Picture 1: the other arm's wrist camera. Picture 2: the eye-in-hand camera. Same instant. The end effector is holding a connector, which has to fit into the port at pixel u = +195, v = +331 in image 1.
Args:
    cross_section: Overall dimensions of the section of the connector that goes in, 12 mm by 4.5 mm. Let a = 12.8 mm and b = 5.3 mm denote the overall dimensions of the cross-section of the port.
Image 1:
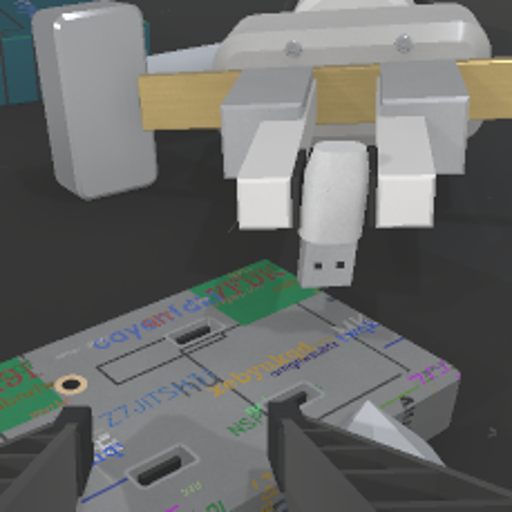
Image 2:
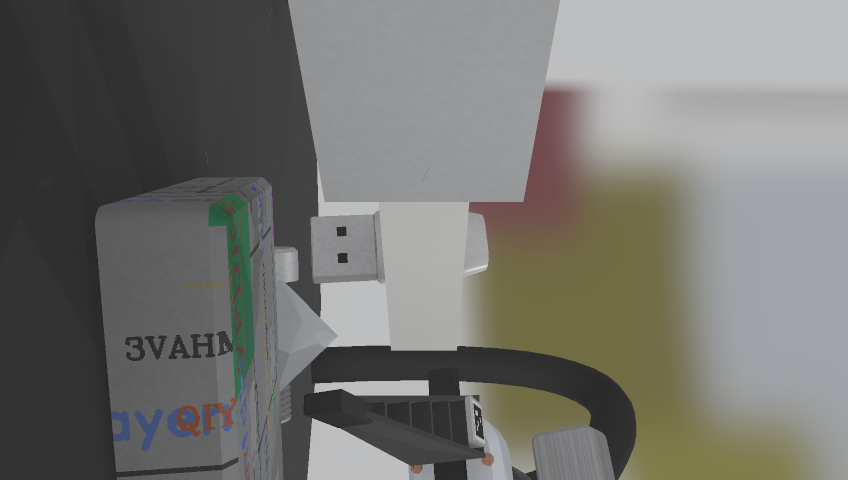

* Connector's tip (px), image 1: (323, 282)
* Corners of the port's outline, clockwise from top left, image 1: (166, 335), (209, 318), (223, 327), (180, 345)
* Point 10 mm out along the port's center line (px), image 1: (195, 295)
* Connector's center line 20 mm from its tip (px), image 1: (333, 203)
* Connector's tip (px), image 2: (312, 250)
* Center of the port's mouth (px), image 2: (253, 422)
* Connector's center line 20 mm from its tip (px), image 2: (417, 245)
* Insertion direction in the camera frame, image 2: [-0.99, 0.02, -0.14]
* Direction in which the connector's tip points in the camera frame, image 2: [-0.99, 0.05, -0.12]
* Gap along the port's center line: 10 mm
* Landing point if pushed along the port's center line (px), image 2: (256, 251)
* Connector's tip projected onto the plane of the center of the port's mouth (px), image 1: (319, 319)

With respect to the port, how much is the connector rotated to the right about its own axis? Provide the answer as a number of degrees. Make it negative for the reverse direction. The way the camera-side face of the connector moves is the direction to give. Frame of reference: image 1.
-30

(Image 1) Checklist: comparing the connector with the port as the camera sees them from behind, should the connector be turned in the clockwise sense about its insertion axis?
No

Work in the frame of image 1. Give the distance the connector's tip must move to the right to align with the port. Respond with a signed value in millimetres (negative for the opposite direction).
-29

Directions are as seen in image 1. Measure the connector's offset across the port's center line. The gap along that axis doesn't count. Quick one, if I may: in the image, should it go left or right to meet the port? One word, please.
left

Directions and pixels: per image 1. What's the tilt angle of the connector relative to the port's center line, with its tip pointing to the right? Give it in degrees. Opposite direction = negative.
-1

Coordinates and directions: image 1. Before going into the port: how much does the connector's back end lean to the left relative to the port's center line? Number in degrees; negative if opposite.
-1

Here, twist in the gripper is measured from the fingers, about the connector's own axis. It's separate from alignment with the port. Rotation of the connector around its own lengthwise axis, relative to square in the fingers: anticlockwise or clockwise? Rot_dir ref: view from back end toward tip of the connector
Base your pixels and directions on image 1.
Anticlockwise

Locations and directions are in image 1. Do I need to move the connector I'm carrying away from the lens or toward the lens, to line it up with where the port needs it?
I need to move it toward the lens.

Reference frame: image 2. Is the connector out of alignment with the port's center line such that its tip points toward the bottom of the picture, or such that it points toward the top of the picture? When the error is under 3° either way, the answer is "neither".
neither

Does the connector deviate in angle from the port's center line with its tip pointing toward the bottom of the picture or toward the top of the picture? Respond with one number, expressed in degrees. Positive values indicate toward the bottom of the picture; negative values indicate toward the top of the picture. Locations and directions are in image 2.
1
